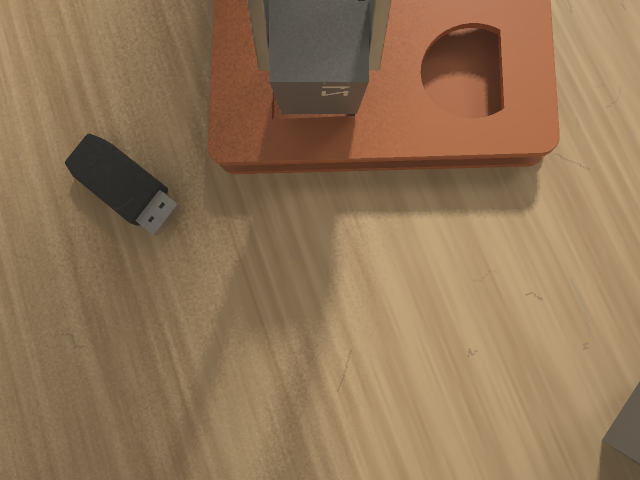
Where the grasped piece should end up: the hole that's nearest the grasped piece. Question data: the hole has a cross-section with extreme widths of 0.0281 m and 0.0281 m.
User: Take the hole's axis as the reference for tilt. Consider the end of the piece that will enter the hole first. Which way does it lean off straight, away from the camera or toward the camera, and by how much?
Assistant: Away from the camera, 13°
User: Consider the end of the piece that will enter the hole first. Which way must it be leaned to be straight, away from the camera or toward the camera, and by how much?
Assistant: Toward the camera, 13°
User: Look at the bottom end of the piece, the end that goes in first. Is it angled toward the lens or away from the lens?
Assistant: away
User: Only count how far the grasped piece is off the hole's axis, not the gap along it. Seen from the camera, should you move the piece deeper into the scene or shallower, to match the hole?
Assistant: Deeper
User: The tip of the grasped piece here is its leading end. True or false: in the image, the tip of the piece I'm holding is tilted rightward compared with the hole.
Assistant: False
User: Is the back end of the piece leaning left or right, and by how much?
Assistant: Right, 4°
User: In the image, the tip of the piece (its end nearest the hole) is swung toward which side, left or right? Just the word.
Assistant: left
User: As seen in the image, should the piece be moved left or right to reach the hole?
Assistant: Left
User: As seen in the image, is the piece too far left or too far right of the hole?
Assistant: Too far right
